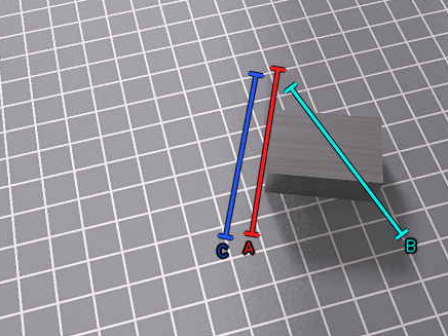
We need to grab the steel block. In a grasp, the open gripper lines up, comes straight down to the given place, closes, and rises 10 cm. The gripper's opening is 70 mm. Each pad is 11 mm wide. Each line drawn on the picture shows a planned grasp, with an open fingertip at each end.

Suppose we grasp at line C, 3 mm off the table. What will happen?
The fingers miss it, and close on air.
